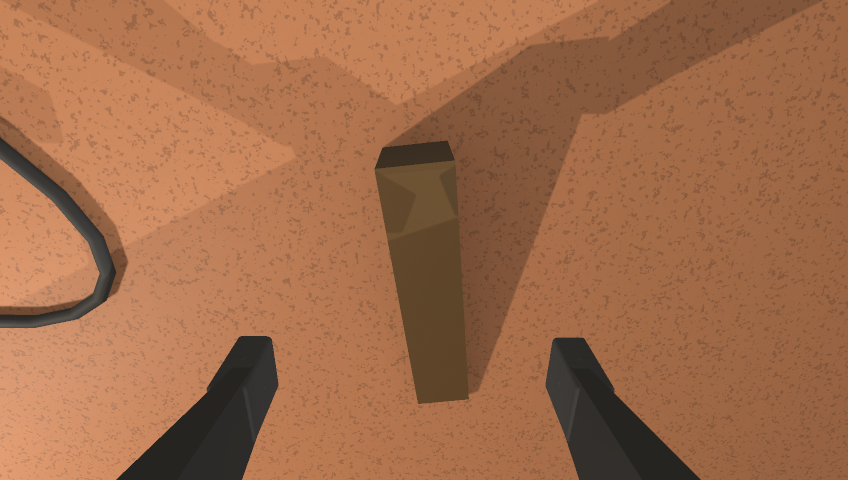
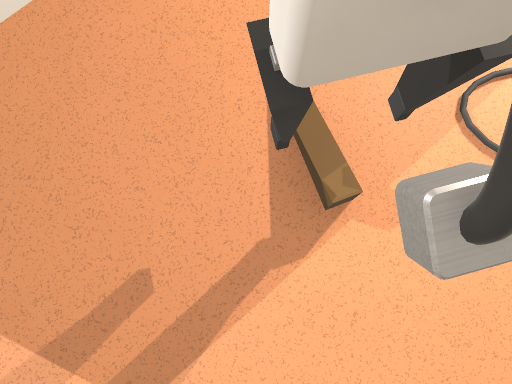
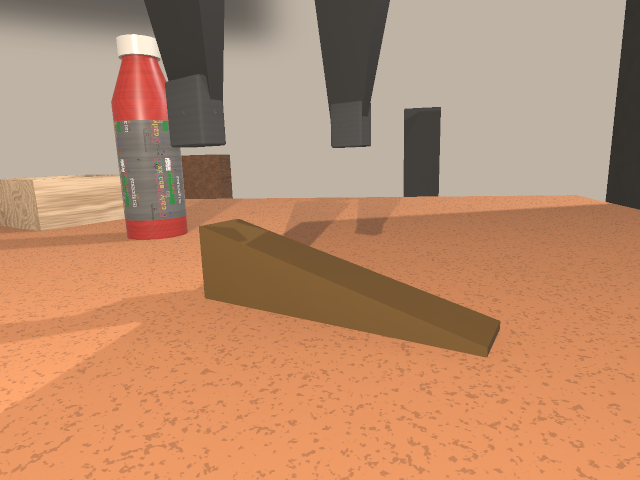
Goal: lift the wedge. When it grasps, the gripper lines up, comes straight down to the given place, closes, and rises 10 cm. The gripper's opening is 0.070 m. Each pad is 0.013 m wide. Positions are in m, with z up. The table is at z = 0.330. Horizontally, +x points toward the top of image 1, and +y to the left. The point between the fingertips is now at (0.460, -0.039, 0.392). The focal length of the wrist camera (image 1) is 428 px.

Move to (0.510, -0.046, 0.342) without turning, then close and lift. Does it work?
Yes

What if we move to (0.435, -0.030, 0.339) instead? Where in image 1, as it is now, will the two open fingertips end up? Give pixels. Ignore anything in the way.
(301, 325) and (478, 326)

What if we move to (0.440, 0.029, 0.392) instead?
(33, 425) and (292, 425)
